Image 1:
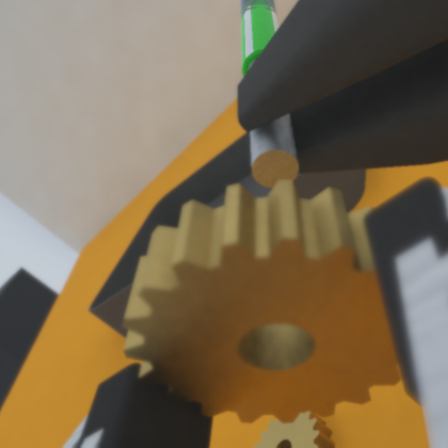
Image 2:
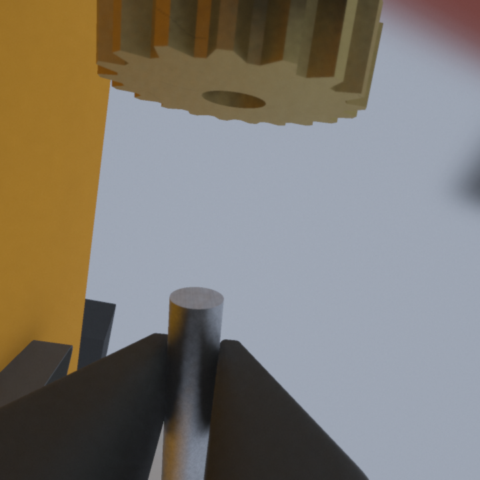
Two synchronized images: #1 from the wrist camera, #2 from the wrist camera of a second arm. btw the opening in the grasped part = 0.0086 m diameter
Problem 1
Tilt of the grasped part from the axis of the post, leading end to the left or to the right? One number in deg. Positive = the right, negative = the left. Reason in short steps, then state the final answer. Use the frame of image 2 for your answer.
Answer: Leading end at x=233, y=100
10 mm back along its center line: x=243, y=14
If it were straight, that would be at x=241, y=13
The difference has a component of 1.8 px to the right
At about 7.98 px/mm, that's 1.8 / 7.98 = 0.2 mm
Its rear end leans asin(0.2 / 10) = 1° that way, so its leading end points to the left
So: -1
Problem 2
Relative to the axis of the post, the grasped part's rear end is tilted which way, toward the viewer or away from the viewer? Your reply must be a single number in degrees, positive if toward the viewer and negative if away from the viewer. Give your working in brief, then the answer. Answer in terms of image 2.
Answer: If it were straight, the grasped part would be seen about 101° from end-on
It's seen about 102° from end-on
Its rear end leans 102 - 101 = 1° away from the viewer, so its leading end points toward the viewer
So: -1
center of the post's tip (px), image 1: x=275, y=169
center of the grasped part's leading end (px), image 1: x=274, y=286
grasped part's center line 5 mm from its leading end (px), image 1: x=275, y=319
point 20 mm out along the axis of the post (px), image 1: x=283, y=250
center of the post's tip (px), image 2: x=197, y=297
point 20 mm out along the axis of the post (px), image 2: x=206, y=163
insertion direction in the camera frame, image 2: [-0.10, 0.96, 0.25]
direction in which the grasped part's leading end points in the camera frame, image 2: [-0.12, 0.97, 0.23]
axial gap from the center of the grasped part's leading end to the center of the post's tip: 28.5 mm
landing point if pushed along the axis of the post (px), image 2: x=216, y=297
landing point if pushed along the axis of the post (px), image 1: x=264, y=158
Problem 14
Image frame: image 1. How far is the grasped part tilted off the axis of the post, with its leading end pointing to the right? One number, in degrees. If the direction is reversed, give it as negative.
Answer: 2
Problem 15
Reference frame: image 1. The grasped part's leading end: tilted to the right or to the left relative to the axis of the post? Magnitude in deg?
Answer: 2 degrees right
